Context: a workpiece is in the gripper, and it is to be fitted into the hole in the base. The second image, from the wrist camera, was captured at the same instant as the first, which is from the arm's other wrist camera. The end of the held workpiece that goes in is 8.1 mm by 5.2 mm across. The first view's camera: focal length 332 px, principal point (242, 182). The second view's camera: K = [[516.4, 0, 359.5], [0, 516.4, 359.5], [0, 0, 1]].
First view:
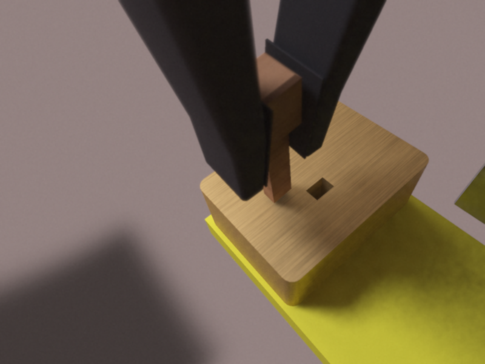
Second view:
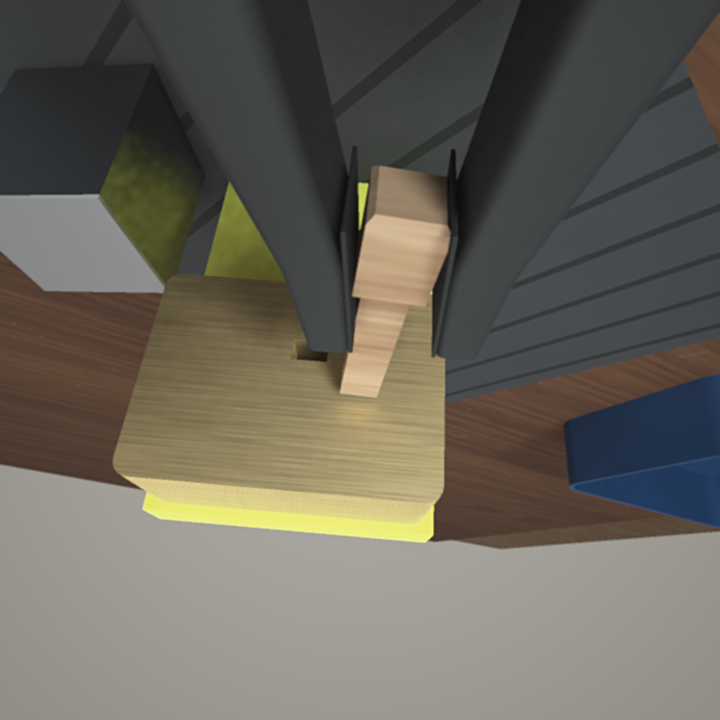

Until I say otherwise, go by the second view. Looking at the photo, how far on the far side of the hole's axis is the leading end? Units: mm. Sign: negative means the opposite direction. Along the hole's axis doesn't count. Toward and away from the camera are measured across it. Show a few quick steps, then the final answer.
The second view: leading end at (359, 385), hole at (310, 350)
The first view: leading end at (277, 191), hole at (319, 188)
Let g be the gap along the axis, d the offset away from the second view's camera, and s the offset to the right in the second view
s ≈ 10.7 mm
In the second view it looks -9.0 mm out along the axis: 0.47 g + 0.88 d - 0.08 s = -9.0
In the first view it looks -2.5 mm out along the axis: 0.56 g - 0.41 d - 0.72 s = -2.5
Solving: g = 1.8 mm, d = -10.2 mm
Final answer: -10.2
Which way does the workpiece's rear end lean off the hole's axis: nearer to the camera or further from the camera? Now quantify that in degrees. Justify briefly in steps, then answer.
Leading end at (359, 385)
50 mm back along its center line: (405, 218)
If it were straight, that would be at (368, 236)
The difference has a component of 18.5 px further from the camera
At about 5.72 px/mm, that's 18.5 / 5.72 = 3.2 mm
Its rear end leans asin(3.2 / 50) = 4° that way, so its leading end points nearer to the camera
Final answer: 4 deg further
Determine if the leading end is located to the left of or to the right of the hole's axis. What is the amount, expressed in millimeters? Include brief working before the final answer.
Leading end at (359, 385), hole at (310, 350)
Gap along the axis ≈ 1.7 mm
Pushed straight in, it lands at (358, 388)
Its miss has a component of 47.0 px to the right
Scale that way ≈ 4.38 px/mm
Offset = 47.0 / 4.38 = 10.7 mm
Final answer: 10.7 mm right
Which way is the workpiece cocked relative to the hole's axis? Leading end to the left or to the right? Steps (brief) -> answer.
Leading end at (359, 385)
50 mm back along its center line: (405, 218)
If it were straight, that would be at (368, 236)
The difference has a component of 39.9 px to the right
At about 7.25 px/mm, that's 39.9 / 7.25 = 5.5 mm
Its rear end leans asin(5.5 / 50) = 6° that way, so its leading end points to the left
Final answer: Left
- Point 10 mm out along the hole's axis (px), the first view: (321, 171)
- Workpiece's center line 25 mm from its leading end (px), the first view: (272, 152)
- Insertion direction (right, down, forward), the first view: [0.13, 0.57, 0.81]
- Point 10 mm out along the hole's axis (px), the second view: (307, 328)
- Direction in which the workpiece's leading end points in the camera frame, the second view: [-0.13, 0.50, 0.85]
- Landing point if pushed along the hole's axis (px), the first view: (277, 193)
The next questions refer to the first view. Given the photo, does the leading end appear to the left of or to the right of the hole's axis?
Left
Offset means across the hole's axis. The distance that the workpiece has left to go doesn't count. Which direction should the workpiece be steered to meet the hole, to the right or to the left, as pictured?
It should be steered to the right.
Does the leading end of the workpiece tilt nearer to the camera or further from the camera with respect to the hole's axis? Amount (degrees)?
7 deg further
